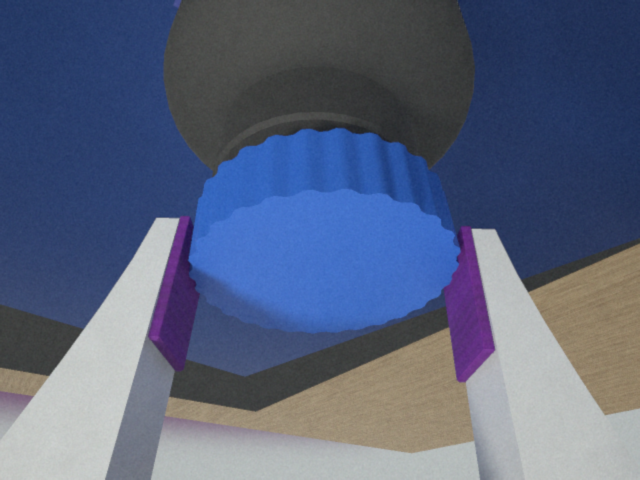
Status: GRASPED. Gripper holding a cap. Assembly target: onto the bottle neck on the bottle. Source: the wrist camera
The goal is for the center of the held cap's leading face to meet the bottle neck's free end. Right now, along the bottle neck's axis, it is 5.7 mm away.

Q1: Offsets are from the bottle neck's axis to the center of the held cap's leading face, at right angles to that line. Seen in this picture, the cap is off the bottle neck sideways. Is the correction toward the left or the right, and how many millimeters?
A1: Toward the left, 1.1 mm
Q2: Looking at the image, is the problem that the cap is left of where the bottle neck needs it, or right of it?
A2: It's right of it.
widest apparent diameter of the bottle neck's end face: 202 px
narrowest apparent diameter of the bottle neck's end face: 133 px
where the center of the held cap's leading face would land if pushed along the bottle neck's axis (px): (322, 200)
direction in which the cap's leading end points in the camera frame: [-0.04, -0.81, 0.58]
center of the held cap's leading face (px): (322, 223)
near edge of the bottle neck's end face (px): (317, 119)
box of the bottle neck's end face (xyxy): [215, 119, 417, 253]
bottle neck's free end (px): (316, 199)
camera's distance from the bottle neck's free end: 8.4 cm
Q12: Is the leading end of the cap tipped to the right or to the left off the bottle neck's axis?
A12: left
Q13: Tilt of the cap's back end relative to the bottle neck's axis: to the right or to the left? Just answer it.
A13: right
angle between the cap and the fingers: 4°
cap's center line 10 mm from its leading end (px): (324, 269)
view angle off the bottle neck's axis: 50°
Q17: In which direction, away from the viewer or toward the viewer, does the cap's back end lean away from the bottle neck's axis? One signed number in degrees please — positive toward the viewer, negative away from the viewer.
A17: 1
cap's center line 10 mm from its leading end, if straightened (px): (321, 270)
